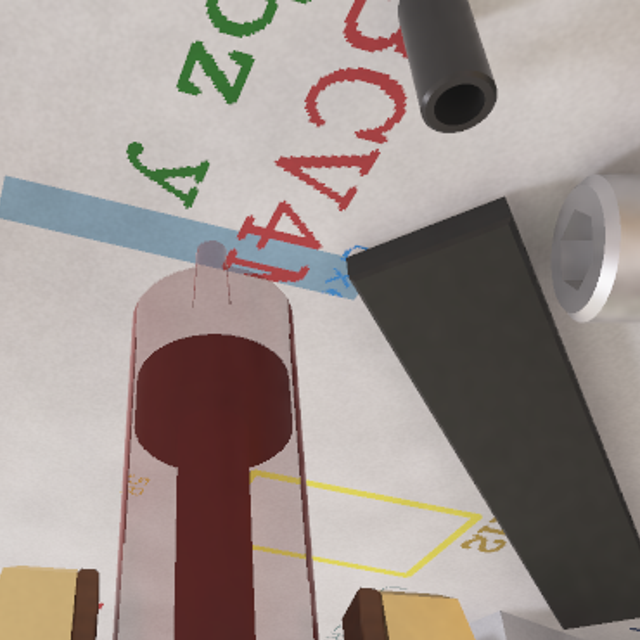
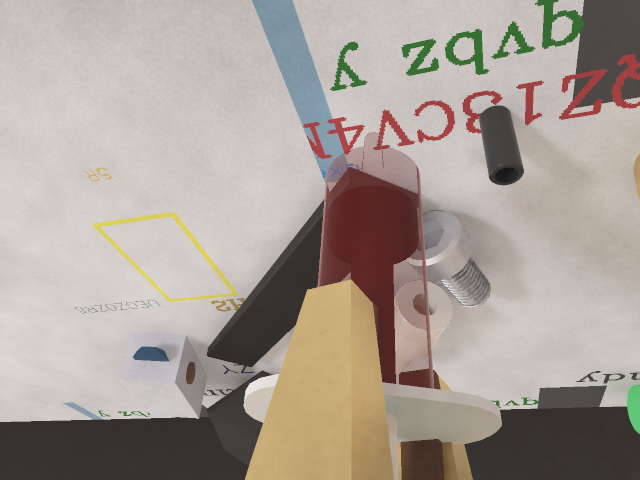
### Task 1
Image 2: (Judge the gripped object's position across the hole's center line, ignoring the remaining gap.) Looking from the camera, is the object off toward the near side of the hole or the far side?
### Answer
Near side
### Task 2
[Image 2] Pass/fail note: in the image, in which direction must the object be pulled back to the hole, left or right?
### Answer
Right
